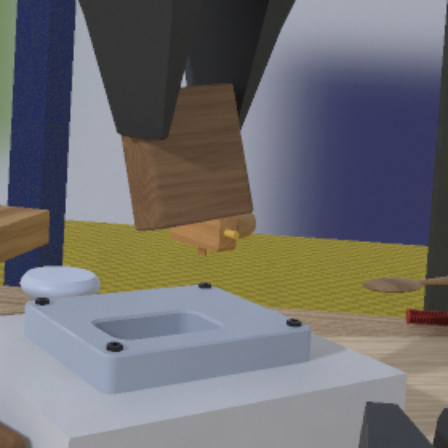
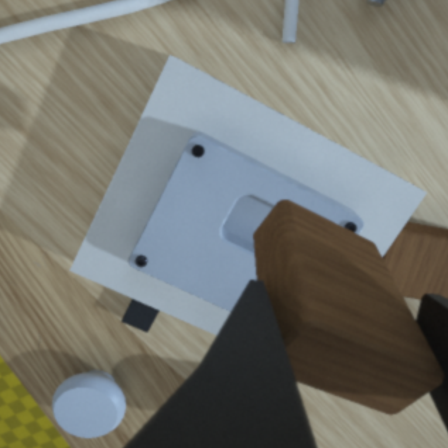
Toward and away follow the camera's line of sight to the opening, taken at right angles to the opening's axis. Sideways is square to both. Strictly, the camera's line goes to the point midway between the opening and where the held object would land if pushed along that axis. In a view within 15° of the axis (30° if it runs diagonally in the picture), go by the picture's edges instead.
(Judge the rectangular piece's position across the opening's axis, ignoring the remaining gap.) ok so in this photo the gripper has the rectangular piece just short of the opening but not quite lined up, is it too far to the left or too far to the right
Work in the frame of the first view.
too far to the right
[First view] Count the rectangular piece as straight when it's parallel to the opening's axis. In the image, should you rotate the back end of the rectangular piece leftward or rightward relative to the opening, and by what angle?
Rightward, 13°
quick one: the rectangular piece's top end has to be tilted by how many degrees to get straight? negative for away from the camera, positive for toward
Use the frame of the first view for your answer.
+7°
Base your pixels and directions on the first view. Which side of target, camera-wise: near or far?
Near.
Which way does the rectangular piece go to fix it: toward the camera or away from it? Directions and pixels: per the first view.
Away from the camera, 14.7 mm.
